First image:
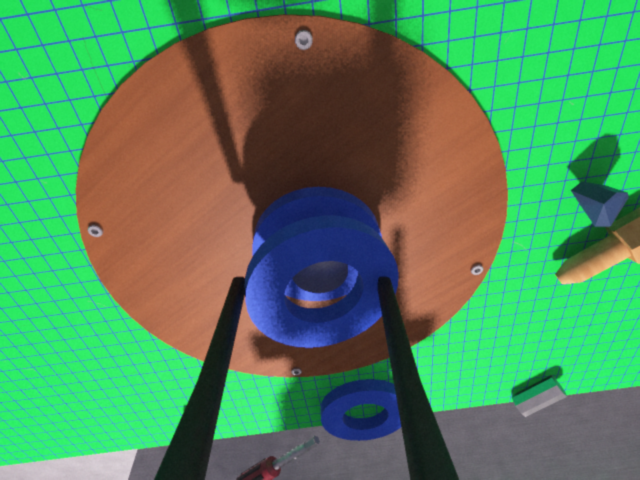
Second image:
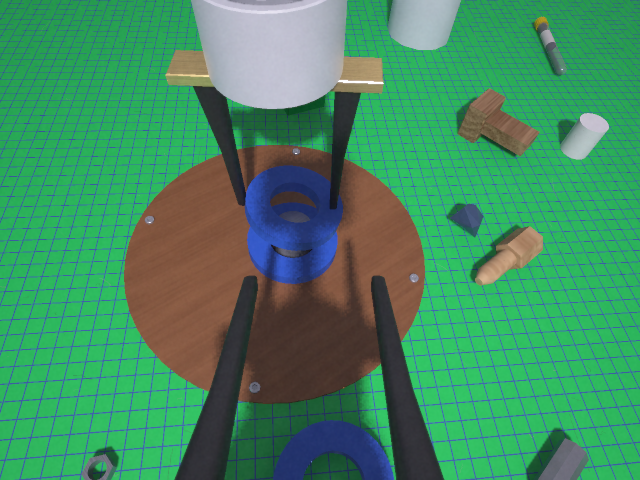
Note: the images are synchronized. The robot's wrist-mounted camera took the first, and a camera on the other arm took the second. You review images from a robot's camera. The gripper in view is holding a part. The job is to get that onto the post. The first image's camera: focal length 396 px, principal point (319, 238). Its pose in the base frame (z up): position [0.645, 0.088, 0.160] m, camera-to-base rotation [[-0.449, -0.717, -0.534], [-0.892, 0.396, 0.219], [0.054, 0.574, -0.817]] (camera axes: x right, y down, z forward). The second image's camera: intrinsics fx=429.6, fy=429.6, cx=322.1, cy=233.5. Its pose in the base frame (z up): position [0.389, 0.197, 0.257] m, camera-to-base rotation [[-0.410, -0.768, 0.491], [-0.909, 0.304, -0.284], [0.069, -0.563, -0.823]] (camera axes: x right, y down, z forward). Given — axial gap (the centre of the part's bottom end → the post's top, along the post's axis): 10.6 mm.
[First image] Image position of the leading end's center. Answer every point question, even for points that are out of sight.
(320, 279)
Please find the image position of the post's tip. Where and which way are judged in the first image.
(319, 272)
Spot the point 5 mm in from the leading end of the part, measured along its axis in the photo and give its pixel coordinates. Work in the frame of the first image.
(322, 287)
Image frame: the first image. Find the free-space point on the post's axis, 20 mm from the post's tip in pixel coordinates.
(322, 304)
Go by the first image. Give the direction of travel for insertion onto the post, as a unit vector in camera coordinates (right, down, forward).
[-0.05, -0.57, 0.82]
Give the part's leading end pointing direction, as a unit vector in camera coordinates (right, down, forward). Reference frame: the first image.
[-0.20, -0.55, 0.81]
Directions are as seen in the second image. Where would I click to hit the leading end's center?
(293, 210)
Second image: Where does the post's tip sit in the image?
(293, 226)
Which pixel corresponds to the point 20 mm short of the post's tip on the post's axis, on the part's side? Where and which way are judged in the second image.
(293, 207)
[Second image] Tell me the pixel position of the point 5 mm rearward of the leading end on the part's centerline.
(294, 205)
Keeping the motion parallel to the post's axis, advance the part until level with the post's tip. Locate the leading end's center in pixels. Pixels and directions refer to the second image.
(293, 220)
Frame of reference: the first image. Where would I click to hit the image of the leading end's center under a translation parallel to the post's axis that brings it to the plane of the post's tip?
(318, 263)
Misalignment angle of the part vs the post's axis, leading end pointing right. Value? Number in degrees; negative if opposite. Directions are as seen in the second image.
-8
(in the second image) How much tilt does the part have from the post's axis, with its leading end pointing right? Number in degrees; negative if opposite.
-8
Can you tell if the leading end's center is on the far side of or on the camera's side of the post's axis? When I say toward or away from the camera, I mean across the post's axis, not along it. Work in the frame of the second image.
Far side
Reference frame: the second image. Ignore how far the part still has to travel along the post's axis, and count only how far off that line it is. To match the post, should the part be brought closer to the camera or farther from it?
Closer
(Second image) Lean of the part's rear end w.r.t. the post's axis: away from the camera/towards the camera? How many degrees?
1 degree away
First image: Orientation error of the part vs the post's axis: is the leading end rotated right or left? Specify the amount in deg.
8 degrees left
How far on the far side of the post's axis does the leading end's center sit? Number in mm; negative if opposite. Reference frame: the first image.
-5.0
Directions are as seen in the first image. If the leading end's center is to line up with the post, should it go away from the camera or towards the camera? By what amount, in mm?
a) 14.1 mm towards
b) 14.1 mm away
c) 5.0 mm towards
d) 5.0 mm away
d
